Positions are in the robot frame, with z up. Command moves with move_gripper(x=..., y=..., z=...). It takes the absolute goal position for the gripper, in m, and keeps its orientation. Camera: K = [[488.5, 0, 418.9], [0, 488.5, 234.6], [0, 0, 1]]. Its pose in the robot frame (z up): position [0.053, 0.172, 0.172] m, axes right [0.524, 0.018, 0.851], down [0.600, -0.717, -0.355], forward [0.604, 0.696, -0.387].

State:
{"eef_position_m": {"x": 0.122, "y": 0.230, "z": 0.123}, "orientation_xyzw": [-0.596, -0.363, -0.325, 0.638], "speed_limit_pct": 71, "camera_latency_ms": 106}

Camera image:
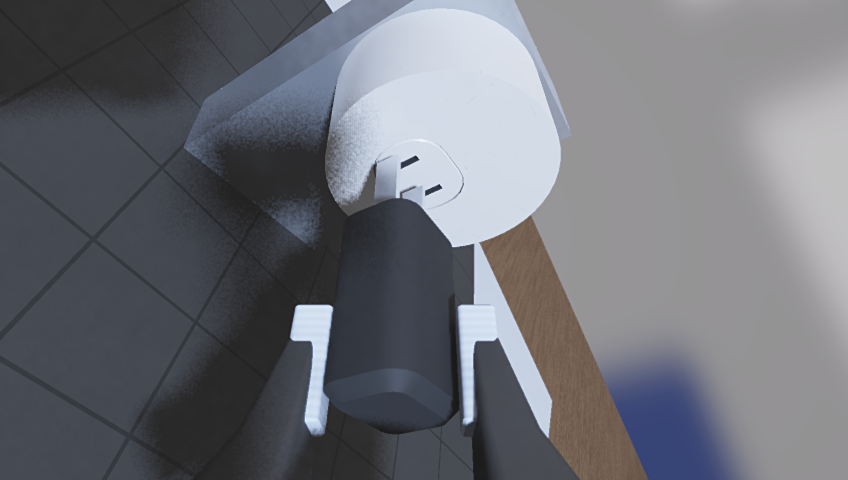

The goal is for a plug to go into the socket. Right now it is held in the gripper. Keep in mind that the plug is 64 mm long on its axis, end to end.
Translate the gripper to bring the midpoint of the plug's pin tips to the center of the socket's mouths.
move_gripper(x=0.129, y=0.235, z=0.124)
